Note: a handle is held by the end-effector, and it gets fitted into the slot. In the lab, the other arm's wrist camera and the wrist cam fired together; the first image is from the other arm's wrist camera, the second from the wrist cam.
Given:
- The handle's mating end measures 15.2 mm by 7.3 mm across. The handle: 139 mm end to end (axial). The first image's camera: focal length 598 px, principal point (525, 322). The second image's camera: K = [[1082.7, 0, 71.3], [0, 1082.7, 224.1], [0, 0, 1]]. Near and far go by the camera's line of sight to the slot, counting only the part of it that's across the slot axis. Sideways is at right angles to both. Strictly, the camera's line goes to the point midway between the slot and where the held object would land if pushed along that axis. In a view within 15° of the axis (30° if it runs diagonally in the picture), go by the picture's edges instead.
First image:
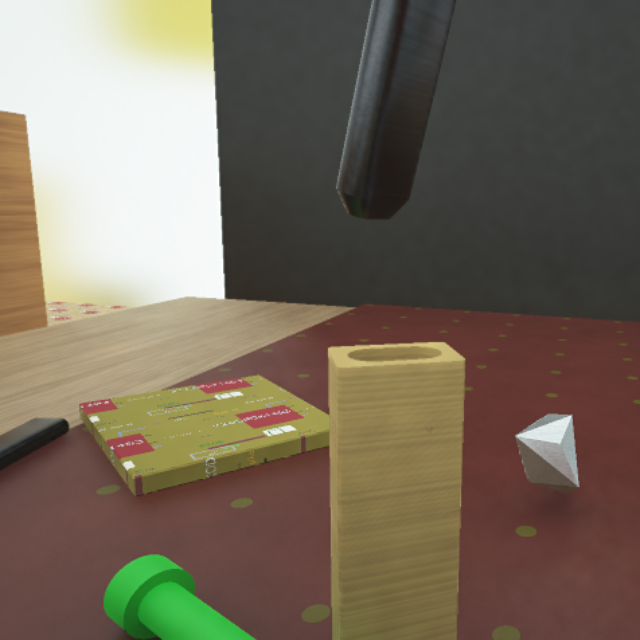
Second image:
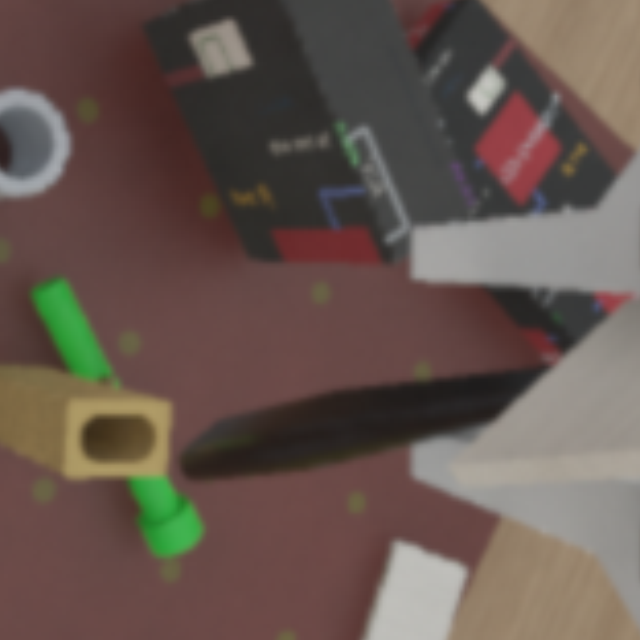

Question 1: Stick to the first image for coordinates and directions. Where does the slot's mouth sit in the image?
(395, 353)

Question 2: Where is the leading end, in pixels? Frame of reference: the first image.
(369, 215)

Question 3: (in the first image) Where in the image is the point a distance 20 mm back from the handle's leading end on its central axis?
(393, 102)

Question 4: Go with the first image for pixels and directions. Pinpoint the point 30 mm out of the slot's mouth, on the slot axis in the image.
(397, 197)

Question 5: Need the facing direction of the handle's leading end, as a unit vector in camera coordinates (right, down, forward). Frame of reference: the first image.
[-0.29, 0.90, 0.32]

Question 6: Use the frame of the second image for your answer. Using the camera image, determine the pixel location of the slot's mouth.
(118, 438)

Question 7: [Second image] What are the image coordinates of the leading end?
(205, 450)

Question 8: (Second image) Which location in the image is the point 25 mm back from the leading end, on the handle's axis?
(258, 441)

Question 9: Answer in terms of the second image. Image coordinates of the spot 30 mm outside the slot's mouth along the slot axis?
(188, 464)

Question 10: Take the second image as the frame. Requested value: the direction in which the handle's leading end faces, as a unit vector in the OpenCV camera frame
[-0.24, 0.26, 0.93]

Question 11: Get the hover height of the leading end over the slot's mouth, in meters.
0.0266 m

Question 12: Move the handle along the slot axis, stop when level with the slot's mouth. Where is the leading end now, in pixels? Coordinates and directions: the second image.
(141, 429)

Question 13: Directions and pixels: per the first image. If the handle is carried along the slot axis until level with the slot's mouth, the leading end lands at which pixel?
(369, 357)

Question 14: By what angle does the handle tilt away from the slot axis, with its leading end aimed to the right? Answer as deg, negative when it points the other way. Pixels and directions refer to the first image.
-12

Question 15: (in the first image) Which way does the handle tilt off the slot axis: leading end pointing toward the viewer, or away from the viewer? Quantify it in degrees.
away, 12°

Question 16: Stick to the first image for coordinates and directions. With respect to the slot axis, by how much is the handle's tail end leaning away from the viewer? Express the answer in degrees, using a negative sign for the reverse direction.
-12

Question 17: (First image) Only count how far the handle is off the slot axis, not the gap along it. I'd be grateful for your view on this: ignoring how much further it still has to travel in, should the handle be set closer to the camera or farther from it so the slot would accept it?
farther

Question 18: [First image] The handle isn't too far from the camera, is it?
No, it isn't.

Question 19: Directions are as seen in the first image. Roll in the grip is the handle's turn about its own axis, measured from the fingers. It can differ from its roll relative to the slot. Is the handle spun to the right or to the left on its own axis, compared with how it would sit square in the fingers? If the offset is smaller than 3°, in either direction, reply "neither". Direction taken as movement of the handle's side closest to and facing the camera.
right

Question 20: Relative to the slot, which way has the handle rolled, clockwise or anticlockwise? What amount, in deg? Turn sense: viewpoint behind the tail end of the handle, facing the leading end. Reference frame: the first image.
anticlockwise, 37°

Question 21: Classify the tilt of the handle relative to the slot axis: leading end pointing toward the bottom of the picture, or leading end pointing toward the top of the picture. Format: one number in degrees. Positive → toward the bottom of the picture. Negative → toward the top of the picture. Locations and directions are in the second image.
10

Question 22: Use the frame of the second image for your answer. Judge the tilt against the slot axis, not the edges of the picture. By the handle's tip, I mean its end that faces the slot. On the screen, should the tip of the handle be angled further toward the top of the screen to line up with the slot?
Yes

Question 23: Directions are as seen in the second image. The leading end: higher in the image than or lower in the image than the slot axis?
higher

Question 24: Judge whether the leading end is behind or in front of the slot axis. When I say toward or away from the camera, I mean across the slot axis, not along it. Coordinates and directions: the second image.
behind
